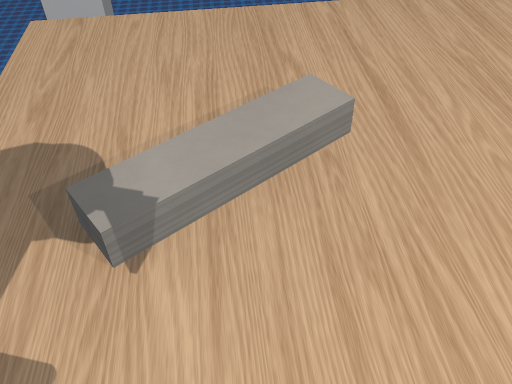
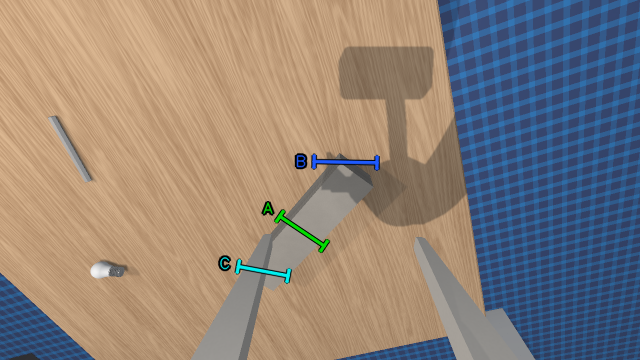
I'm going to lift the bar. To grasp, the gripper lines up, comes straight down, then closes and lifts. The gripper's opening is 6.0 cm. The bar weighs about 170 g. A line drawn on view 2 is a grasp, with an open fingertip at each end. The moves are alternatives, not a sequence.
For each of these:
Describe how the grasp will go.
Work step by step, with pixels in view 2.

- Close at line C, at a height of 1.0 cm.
Open fingertips: (238, 266) and (288, 275)
Way in: clear.
The fingers overlap it by 1.7 cm from their tips.
They meet a corner or a slope.
That's too steep for friction to hold.
Answer: It slips out as the fingers close.

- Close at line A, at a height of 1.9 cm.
Open fingertips: (279, 216) and (324, 245)
Way in: clear.
The fingers overlap it by 0.7 cm from their tips.
Width at the pads: 4.0 cm
Once gripped, the pads press on it head-on.
Weight: about 170 g
Center of mass: (303, 227), 0.2 cm horizontally from the middle of where it's gripped
The pads can hold that.
Answer: It's held firmly, and lifts cleanly.
